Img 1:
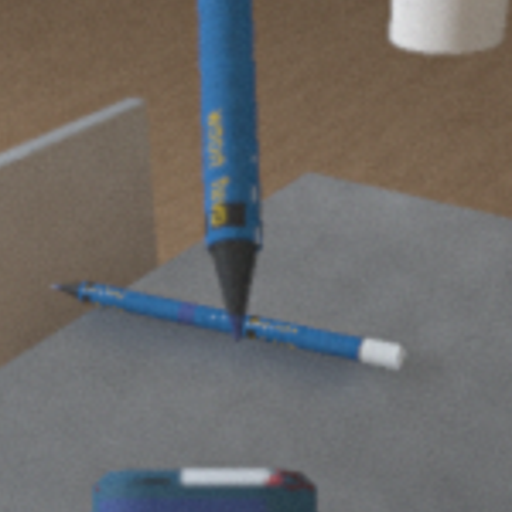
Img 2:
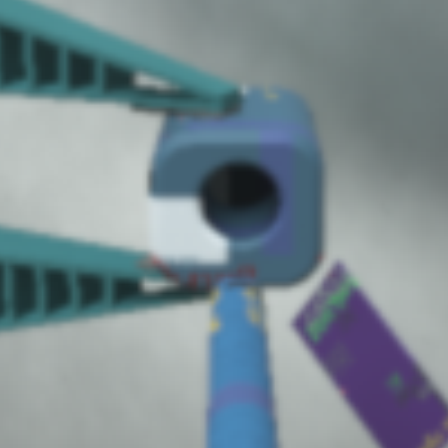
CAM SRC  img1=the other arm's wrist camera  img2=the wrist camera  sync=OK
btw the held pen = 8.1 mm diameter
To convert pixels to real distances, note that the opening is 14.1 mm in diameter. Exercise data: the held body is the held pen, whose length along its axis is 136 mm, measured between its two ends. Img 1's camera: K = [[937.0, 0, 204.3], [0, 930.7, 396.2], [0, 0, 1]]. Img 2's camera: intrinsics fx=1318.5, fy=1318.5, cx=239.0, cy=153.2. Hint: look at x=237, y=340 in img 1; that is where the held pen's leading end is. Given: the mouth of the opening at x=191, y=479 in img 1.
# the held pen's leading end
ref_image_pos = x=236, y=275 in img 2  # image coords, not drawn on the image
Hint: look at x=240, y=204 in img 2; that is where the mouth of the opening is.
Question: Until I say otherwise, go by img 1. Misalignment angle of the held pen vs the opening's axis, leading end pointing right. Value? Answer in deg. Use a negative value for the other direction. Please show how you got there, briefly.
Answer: Leading end at x=237, y=340
50 mm back along its center line: x=226, y=17
If it were straight, that would be at x=235, y=13
The difference has a component of 9.5 px left
At about 6.76 px/mm, that's 9.5 / 6.76 = 1.4 mm
Its tail end leans asin(1.4 / 50) = 2° that way, so its leading end points right
Final answer: 2
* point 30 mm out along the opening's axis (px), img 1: x=192, y=267
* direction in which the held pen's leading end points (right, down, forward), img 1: [0.03, 0.98, -0.20]
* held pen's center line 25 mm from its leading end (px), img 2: x=238, y=328
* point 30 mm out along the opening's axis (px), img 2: x=238, y=258
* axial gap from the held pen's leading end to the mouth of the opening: 19.2 mm
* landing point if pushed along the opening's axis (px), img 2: x=237, y=239
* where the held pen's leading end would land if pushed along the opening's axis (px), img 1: x=238, y=479
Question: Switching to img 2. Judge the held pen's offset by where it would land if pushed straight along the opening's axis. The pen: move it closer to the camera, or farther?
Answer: Closer
